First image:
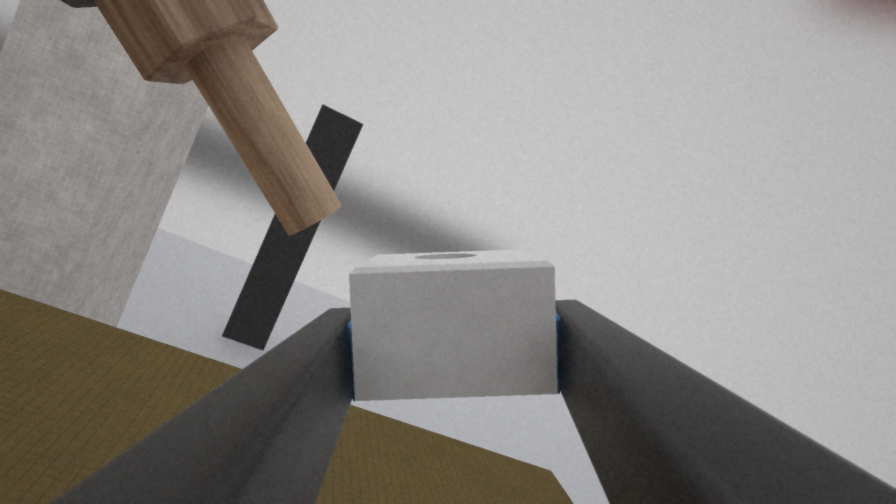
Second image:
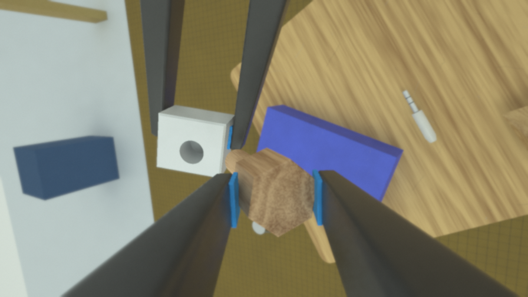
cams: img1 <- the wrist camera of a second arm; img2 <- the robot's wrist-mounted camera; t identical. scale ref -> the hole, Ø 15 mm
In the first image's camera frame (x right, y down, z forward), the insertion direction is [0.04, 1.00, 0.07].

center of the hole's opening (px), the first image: (445, 256)
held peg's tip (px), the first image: (315, 220)
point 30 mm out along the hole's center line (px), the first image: (440, 127)
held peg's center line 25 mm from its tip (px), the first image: (255, 120)
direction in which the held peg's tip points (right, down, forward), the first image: [0.46, 0.85, 0.25]
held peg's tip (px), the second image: (237, 161)
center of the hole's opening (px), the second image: (191, 152)
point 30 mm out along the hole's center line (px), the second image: (172, 171)
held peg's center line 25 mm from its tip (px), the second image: (250, 172)
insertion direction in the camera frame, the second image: [0.11, -0.31, 0.94]
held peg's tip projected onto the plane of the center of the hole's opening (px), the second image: (240, 155)
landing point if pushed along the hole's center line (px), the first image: (317, 262)
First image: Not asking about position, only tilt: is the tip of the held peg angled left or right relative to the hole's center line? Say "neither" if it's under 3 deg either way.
right
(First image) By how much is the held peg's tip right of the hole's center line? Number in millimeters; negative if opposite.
-30
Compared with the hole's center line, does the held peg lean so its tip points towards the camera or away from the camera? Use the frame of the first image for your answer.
away
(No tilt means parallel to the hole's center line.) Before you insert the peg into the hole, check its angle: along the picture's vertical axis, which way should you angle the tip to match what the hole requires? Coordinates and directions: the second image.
Up
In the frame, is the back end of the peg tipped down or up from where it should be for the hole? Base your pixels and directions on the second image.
up
